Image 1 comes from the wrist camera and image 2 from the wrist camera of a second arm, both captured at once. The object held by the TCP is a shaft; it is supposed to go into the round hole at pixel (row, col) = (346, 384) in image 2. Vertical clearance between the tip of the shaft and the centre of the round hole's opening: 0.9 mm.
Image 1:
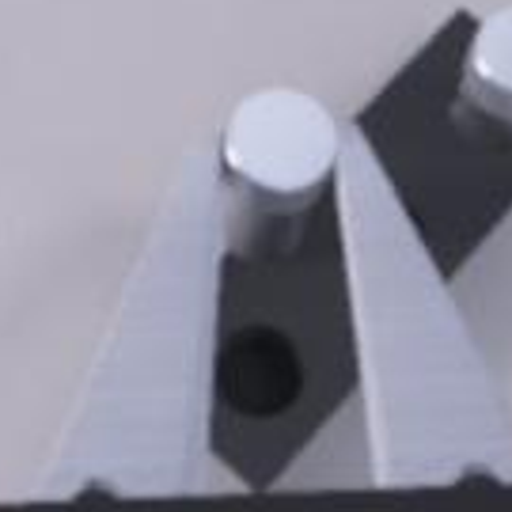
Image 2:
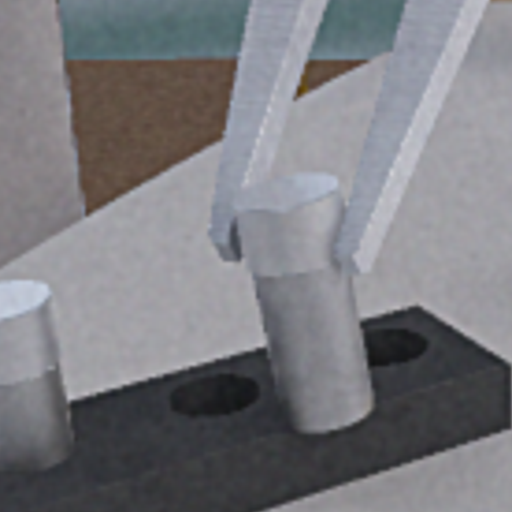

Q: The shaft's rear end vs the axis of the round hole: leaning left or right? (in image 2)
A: Left
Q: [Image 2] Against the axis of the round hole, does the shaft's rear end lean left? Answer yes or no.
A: Yes
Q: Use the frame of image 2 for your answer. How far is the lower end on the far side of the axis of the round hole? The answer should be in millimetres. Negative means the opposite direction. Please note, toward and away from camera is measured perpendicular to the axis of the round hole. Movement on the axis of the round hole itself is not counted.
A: -28.0
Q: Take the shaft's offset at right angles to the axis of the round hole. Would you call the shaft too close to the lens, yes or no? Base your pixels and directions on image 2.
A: Yes
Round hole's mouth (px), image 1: (259, 370)
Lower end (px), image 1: (260, 223)
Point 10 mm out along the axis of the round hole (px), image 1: (259, 361)
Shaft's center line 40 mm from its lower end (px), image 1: (280, 144)
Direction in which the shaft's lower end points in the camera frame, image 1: [-0.07, 0.41, 0.91]
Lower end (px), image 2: (328, 408)
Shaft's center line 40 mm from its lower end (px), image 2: (289, 206)
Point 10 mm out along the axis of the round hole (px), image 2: (381, 301)
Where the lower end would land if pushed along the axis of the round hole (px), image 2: (328, 413)
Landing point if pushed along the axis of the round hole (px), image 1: (260, 225)
